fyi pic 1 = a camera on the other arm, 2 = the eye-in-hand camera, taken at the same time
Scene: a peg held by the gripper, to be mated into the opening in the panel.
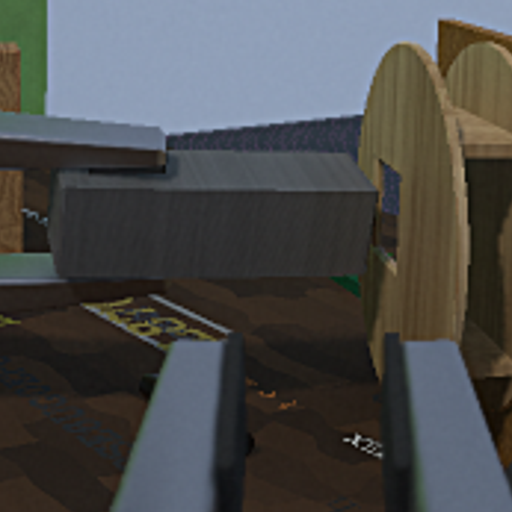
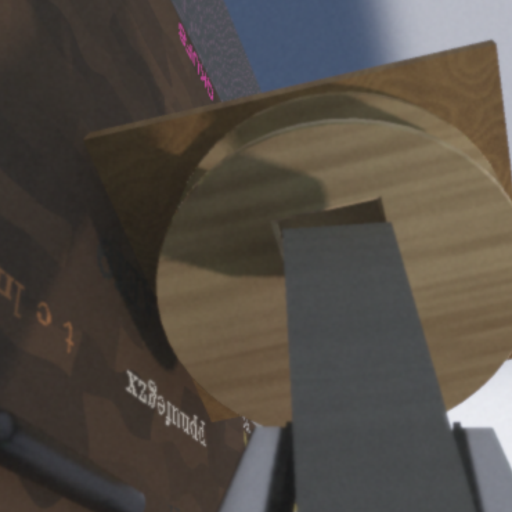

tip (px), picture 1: [358, 213]
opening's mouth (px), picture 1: [385, 213]
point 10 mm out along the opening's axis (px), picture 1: [346, 214]
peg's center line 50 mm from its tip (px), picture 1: [164, 212]
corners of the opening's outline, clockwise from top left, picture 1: [375, 159], [399, 178], [395, 271], [371, 245]
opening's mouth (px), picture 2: [338, 256]
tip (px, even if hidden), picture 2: [338, 266]
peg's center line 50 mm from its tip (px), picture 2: [366, 448]
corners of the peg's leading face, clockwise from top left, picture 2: [287, 230], [386, 223], [383, 299], [292, 306]
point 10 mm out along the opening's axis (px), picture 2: [339, 278]
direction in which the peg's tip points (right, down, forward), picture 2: [-0.14, -0.58, 0.80]
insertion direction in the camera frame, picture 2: [-0.07, -0.49, 0.87]
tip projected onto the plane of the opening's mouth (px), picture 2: [337, 251]
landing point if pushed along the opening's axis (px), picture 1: [383, 212]

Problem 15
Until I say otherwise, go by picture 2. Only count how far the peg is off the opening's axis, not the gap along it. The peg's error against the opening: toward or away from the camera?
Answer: Toward

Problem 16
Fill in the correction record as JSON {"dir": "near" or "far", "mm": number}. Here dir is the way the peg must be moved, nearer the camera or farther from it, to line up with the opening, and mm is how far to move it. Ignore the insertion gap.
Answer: {"dir": "far", "mm": 1}

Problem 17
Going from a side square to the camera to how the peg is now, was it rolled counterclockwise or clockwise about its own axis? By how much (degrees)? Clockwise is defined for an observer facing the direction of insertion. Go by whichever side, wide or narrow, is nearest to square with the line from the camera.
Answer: clockwise, 6°

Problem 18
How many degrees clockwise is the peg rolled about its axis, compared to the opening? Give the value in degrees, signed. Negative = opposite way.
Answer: +12

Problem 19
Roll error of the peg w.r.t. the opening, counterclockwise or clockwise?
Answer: clockwise

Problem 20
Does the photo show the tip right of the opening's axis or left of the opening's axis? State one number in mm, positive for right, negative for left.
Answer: 0

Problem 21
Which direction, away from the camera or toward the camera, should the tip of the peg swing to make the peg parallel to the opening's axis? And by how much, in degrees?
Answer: away, 6°

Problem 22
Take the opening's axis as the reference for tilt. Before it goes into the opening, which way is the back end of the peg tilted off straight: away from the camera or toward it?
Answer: The back end is tilted 6° away from the camera.

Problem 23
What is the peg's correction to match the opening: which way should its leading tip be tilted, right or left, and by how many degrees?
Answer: Right, 4 degrees

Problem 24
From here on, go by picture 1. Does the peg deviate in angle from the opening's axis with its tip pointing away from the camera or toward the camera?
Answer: away

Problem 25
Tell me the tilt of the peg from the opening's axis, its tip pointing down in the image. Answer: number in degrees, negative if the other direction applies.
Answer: +1
